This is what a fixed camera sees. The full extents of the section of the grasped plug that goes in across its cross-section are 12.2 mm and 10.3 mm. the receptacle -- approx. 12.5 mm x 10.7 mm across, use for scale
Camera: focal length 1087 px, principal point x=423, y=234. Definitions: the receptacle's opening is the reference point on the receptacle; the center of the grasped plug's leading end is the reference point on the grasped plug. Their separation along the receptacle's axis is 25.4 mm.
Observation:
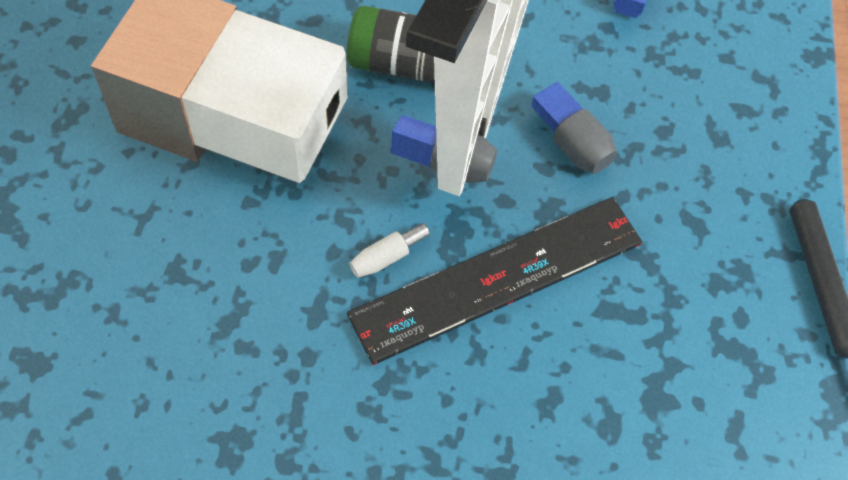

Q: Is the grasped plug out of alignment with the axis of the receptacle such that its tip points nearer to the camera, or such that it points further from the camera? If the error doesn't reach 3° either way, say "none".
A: none
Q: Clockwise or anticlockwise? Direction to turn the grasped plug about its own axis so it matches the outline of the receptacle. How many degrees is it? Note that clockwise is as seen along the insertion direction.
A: 8° anticlockwise
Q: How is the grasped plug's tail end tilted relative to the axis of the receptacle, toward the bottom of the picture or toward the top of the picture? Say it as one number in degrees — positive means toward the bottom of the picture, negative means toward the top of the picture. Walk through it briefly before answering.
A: Tip at x=396, y=132
30 mm back along its center line: x=473, y=159
If it were straight, that would be at x=473, y=159
The difference has a component of 0.4 px toward the top of the picture
At about 2.8 px/mm, that's 0.4 / 2.8 = 0.1 mm
Its tail end leans asin(0.1 / 30) = 0° that way
Answer: 0
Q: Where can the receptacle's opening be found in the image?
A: x=333, y=107
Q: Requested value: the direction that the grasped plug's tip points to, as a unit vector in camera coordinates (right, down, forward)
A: [-0.93, -0.34, 0.15]
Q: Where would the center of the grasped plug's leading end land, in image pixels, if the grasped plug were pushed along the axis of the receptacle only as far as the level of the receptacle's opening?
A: x=332, y=109
